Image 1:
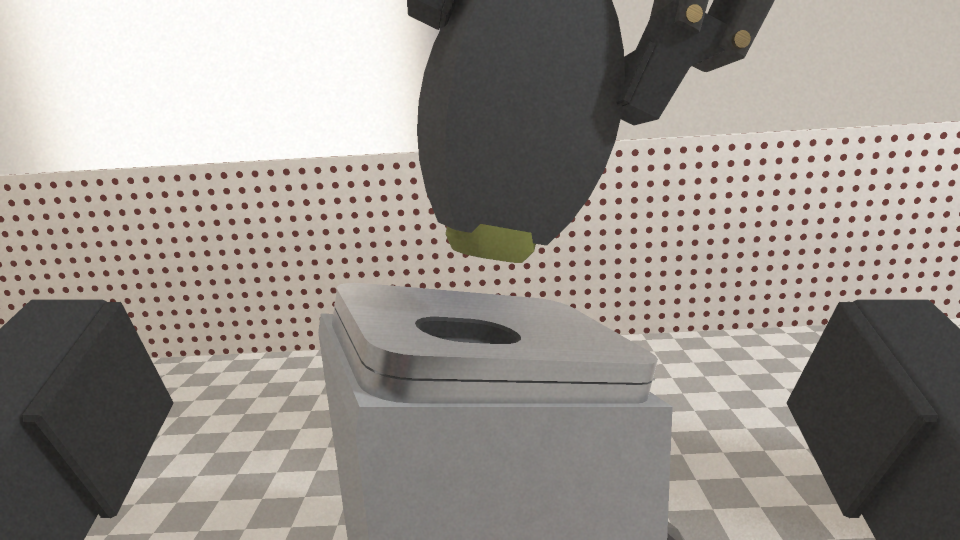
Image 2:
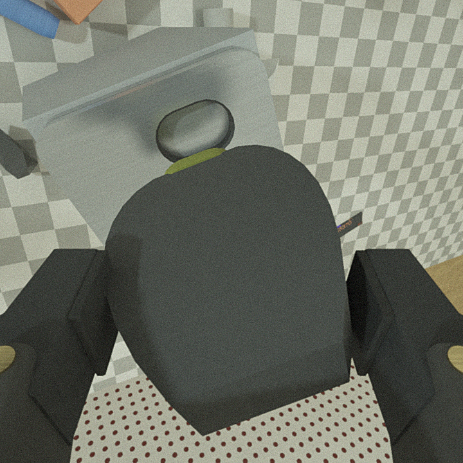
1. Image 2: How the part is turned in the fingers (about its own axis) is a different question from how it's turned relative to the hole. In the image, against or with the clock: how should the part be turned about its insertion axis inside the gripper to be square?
with the clock

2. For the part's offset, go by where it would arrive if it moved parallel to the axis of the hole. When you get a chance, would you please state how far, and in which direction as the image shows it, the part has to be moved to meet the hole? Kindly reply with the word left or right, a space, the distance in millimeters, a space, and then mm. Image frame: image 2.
right 4.0 mm

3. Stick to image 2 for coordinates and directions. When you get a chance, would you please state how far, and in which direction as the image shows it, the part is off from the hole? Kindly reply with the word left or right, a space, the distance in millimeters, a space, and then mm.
left 4.0 mm

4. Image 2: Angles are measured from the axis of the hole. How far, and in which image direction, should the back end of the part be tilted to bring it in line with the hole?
2° to the right

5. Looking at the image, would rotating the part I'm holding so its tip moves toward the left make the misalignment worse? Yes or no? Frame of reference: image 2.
No

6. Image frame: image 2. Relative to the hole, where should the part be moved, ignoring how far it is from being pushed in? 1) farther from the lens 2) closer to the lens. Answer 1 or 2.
2
